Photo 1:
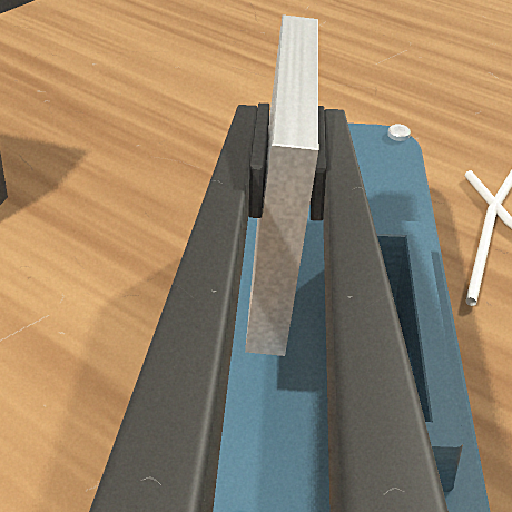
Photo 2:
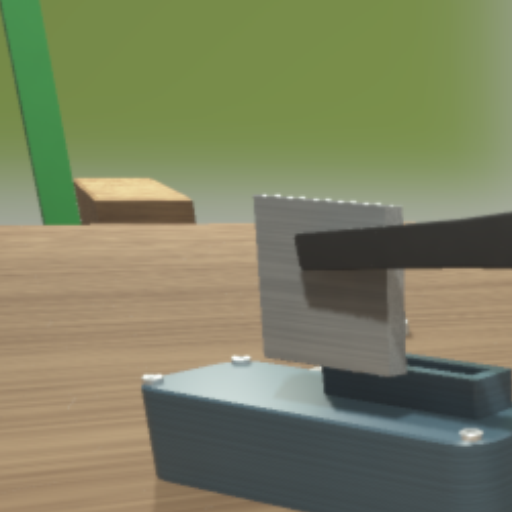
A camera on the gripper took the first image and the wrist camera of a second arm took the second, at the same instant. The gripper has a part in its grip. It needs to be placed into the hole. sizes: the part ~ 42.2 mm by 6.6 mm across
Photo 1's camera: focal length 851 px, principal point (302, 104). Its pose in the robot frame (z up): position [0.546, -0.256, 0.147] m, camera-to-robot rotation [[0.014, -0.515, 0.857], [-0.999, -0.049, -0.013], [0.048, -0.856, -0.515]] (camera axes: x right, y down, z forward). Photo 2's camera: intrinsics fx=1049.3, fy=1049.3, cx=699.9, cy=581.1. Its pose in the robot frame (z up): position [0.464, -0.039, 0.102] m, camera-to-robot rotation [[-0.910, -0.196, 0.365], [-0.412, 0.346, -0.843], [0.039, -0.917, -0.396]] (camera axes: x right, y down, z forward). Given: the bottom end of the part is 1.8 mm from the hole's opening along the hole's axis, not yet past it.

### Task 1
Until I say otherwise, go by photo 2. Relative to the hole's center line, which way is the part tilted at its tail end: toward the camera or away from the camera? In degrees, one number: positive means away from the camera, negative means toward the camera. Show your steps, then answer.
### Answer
If it were straight, the part would be seen about 78° from end-on
It's seen about 81° from end-on
Its tail end leans 81 - 78 = 3° away from the camera, so its bottom points toward the camera
Answer: 3

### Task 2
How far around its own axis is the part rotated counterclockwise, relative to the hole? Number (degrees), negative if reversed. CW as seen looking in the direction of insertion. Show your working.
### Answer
Across its bottom, its midline runs from (273, 356) to (398, 375)
Matched to the hole, that would run from (273, 356) to (398, 375)
So it's rolled about 0°
Answer: 0

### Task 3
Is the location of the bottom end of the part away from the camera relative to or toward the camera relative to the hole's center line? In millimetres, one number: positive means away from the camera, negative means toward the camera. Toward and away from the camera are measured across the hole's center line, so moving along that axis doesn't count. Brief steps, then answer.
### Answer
Photo 2: bottom at (333, 365), hole at (415, 362)
Photo 1: bottom at (270, 267), hole at (392, 315)
Let g be the gap along the axis, d the offset away from photo 2's camera, and s the offset to the right in photo 2
s ≈ -21.3 mm
In photo 2 it looks -0.6 mm out along the axis: 0.98 g + 0.2 d + 0.01 s = -0.6
In photo 1 it looks -23.2 mm across the axis (right is positive): 0.63 d + 0.78 s = -23.2
Solving: g = 1.7 mm, d = -10.5 mm
Answer: -10.5

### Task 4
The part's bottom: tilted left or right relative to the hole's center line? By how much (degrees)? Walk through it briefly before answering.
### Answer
Bottom at (333, 365)
30 mm back along its center line: (328, 247)
If it were straight, that would be at (322, 247)
The difference has a component of 6.3 px right
At about 4.15 px/mm, that's 6.3 / 4.15 = 1.5 mm
Its tail end leans asin(1.5 / 30) = 3° that way, so its bottom points left
Answer: left, 3°

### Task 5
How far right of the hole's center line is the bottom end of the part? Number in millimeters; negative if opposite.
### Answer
-21.3

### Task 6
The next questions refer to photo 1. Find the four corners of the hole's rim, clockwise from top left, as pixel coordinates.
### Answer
(362, 233), (405, 235), (430, 420), (375, 418)

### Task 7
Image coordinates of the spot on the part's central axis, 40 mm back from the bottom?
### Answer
(297, 80)

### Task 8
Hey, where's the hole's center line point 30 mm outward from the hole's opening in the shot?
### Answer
(411, 178)

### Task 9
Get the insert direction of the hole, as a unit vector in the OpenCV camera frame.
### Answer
[-0.05, 0.86, 0.51]

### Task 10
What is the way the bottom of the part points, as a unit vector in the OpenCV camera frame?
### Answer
[-0.12, 0.85, 0.51]

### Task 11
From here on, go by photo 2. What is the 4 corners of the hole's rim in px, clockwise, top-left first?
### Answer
(342, 355), (363, 350), (490, 369), (471, 375)

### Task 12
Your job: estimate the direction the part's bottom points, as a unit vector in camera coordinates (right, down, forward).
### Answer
[-0.07, 0.94, 0.33]

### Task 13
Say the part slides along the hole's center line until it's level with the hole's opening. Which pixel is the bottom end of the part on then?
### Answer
(334, 372)

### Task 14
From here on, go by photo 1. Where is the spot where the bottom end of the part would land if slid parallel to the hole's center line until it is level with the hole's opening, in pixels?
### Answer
(270, 274)
